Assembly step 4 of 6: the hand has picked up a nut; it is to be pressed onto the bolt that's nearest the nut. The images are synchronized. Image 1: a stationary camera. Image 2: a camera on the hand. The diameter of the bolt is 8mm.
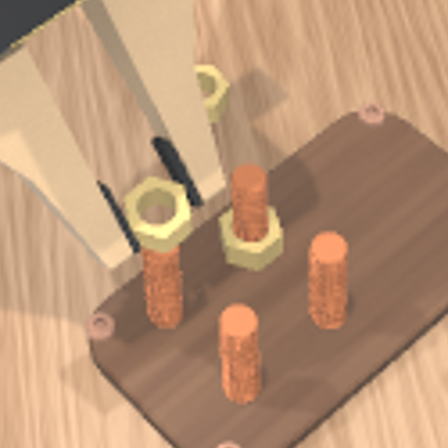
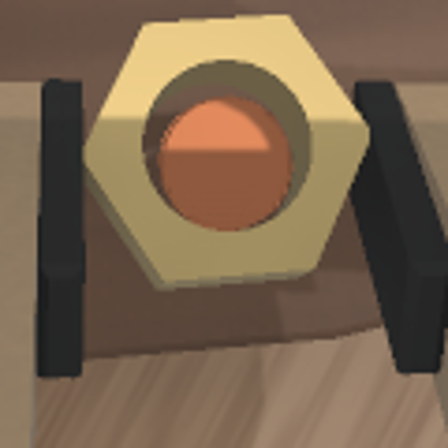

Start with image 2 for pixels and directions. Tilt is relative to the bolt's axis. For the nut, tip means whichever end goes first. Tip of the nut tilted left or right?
Left
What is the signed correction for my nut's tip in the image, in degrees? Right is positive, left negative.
6°
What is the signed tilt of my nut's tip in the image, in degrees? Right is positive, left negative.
-6°
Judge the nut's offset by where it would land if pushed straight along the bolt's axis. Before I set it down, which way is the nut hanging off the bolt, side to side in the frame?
Left
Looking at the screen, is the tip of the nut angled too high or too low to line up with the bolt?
Too low
